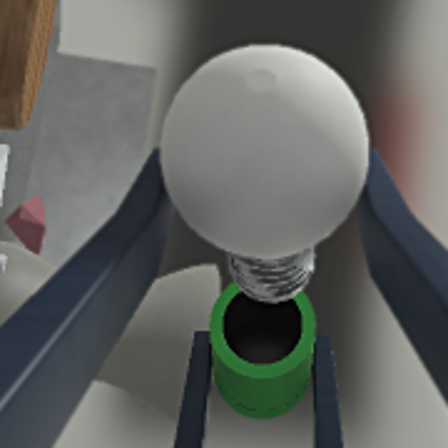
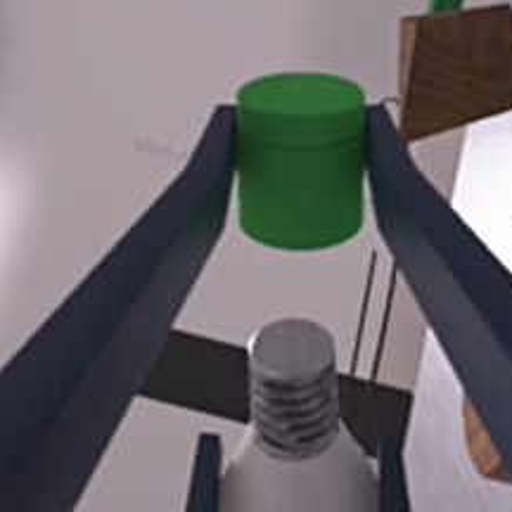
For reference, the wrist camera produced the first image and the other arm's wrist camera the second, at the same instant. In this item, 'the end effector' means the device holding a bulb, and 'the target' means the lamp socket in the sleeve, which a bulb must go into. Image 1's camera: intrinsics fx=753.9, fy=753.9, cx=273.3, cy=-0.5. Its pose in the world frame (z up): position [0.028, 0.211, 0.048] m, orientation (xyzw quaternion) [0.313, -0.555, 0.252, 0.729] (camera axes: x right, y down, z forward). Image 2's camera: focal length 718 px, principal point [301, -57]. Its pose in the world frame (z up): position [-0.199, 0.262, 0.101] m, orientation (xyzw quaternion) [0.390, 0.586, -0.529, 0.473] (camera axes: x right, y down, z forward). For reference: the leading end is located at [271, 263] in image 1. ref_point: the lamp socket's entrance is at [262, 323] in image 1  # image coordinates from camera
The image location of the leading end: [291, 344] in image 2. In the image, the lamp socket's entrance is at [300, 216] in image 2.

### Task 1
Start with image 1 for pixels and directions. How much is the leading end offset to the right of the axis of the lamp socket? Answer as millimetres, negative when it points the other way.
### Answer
2

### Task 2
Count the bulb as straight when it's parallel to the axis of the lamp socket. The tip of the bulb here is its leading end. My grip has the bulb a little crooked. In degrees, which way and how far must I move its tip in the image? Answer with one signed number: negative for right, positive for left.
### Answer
2.3°

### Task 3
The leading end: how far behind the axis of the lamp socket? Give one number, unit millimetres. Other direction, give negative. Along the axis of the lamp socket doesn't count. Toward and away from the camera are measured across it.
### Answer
0

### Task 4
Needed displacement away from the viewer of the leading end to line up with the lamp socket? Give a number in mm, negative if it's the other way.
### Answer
0

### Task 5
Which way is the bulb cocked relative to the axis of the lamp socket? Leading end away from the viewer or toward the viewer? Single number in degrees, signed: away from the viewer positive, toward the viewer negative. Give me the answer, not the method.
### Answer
0.0
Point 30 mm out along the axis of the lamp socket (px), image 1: [262, 254]
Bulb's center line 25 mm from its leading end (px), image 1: [267, 191]
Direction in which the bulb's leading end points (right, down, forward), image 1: [0.03, 0.74, 0.68]
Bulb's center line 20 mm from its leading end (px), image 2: [295, 438]
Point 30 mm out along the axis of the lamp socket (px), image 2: [300, 363]
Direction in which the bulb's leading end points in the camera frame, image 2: [-0.04, -0.99, -0.13]
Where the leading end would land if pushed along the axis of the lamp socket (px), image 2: [291, 215]
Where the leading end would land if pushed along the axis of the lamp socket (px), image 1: [270, 322]
